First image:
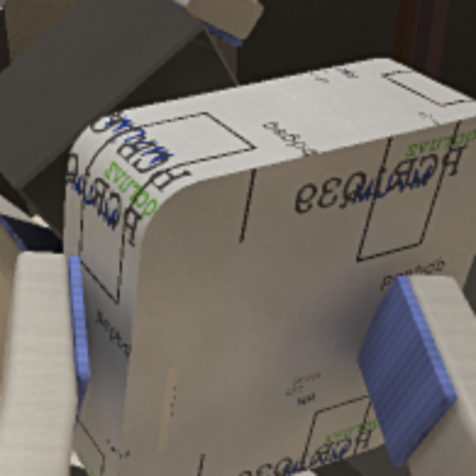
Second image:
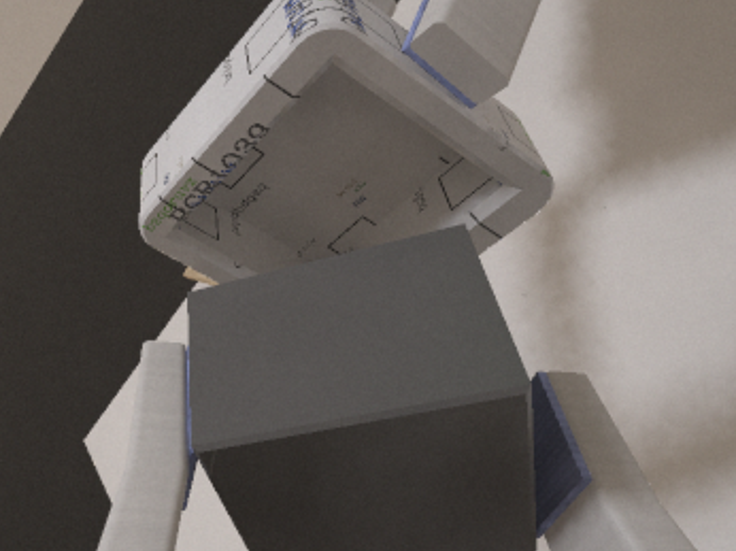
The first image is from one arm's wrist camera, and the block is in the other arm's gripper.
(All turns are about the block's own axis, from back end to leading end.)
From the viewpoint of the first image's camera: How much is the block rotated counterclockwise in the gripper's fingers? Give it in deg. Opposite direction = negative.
-25
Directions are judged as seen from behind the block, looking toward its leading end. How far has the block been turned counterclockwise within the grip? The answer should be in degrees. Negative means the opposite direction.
+25
